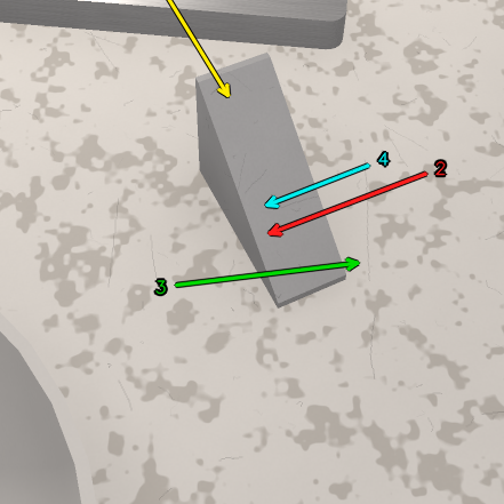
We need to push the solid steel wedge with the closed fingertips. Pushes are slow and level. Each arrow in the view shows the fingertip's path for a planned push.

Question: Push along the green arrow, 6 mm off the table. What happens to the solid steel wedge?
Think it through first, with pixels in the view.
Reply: The push goes from (176, 285) to (357, 263).
In the view, it goes mostly right.
The center of mass is at (259, 174). Projected to the push's height, it's at (259, 193).
The push's line passes below the center of mass.
Pushing right, below the center of mass, turns it counterclockwise.
Answer: It slides, and turns counterclockwise by about 40° (seen from above).
